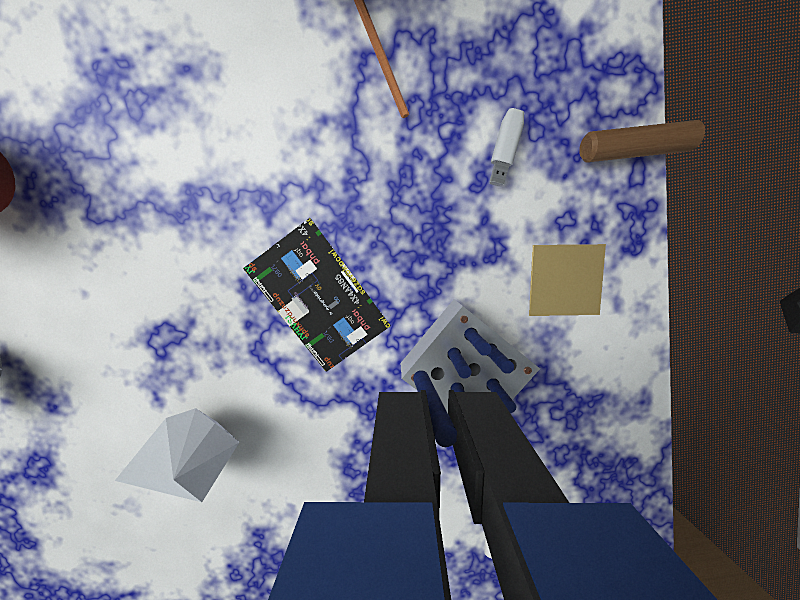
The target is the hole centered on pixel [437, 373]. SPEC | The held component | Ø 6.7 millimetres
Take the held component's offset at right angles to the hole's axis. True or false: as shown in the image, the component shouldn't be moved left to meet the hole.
True
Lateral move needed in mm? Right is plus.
8.5 mm
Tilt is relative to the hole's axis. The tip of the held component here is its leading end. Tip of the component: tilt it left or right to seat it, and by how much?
Right by 4.4°
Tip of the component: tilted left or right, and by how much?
Left by 4.4°
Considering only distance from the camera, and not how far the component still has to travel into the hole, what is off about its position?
It is too close to the camera
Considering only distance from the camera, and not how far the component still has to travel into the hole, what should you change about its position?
Move it farther from the camera
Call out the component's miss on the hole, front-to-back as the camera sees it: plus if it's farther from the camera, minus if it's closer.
-22.0 mm
